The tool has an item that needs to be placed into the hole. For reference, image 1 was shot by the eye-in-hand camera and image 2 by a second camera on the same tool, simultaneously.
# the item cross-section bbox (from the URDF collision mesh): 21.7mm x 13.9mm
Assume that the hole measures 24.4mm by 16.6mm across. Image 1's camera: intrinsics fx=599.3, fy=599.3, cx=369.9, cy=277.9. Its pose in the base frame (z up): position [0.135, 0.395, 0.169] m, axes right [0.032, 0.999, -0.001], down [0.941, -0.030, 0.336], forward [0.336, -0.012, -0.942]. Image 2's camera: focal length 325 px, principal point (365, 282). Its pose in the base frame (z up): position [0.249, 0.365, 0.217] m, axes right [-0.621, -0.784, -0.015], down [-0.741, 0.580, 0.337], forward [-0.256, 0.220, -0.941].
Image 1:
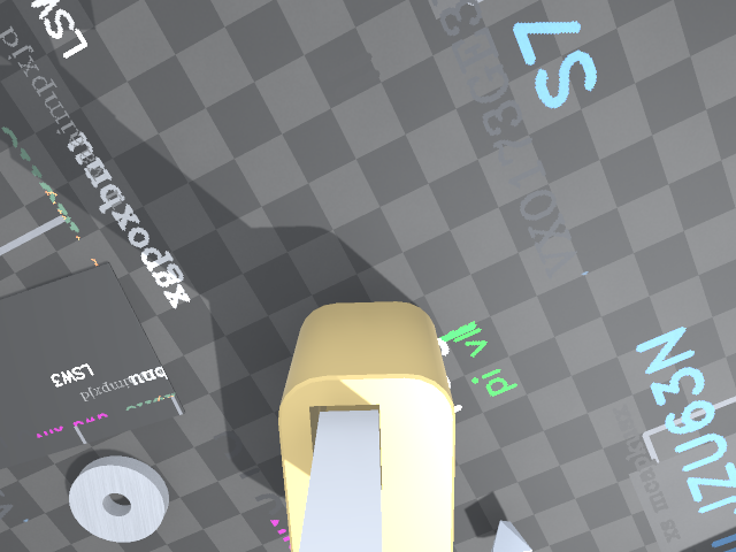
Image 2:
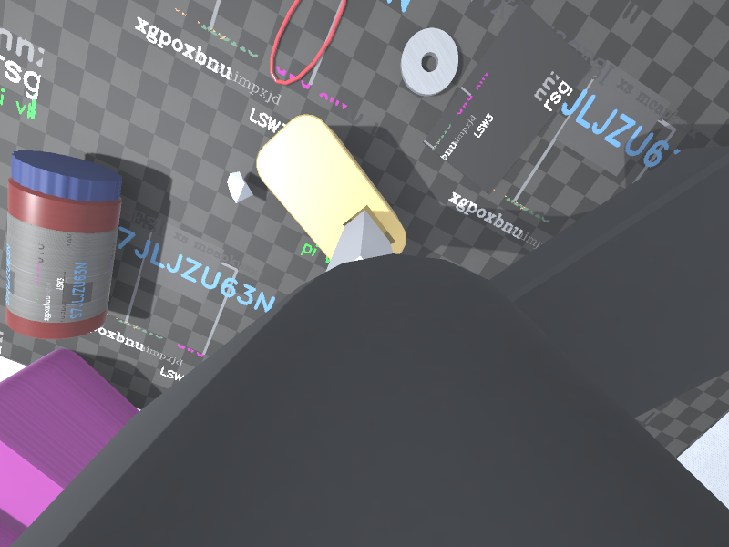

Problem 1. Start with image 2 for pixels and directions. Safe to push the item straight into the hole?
Yes. It's lined up and straight, so guide it straight in.
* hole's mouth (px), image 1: (346, 449)
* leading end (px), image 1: (351, 449)
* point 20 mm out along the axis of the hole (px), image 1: (343, 506)
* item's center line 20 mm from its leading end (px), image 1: (348, 507)
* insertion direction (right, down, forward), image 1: [0.00, -0.34, 0.94]
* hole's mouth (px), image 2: (369, 232)
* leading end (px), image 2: (367, 234)
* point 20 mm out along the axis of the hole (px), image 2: (368, 241)
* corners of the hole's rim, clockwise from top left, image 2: (342, 224), (367, 204), (395, 241), (370, 259)
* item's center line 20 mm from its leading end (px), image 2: (367, 242)
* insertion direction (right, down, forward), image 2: [0.01, -0.34, 0.94]
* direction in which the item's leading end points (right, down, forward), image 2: [0.01, -0.34, 0.94]
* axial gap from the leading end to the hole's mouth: 0 mm
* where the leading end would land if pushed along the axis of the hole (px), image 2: (367, 234)
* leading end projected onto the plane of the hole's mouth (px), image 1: (351, 449)
